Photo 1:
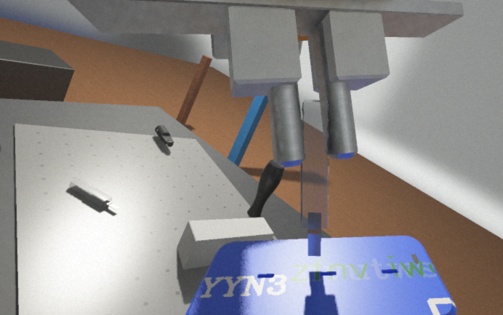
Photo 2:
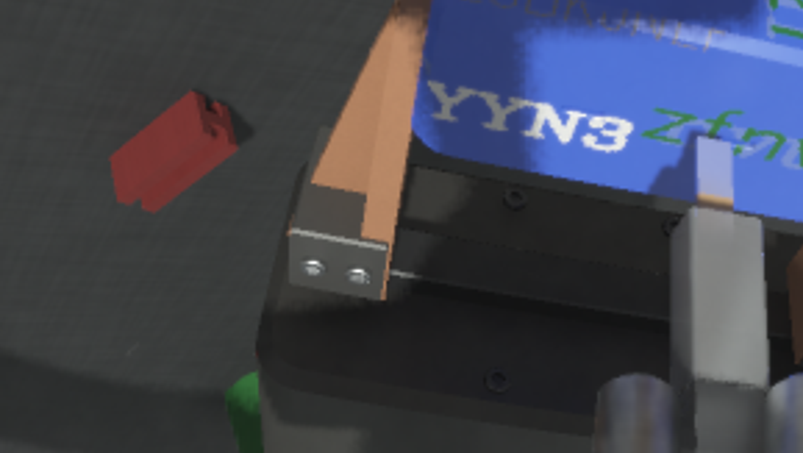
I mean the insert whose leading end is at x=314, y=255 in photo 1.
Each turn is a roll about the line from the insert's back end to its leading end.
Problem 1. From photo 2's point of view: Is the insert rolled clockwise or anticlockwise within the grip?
Clockwise

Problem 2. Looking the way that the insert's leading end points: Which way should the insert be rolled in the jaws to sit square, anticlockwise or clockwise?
Anticlockwise
